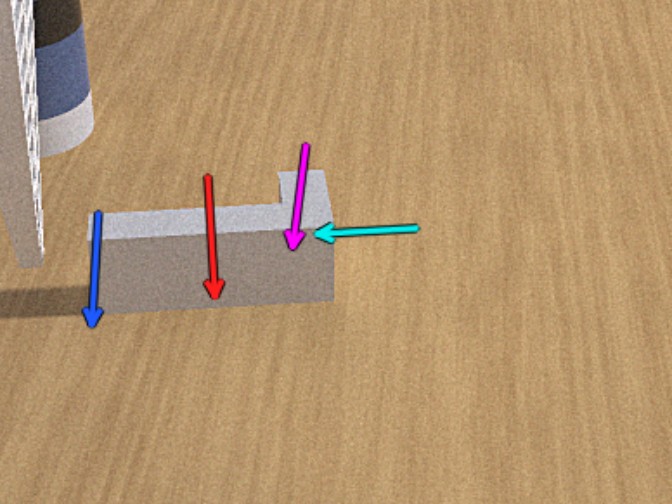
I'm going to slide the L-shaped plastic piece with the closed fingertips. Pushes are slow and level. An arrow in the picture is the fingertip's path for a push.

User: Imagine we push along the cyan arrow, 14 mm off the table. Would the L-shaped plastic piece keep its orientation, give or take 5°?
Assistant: Yes.
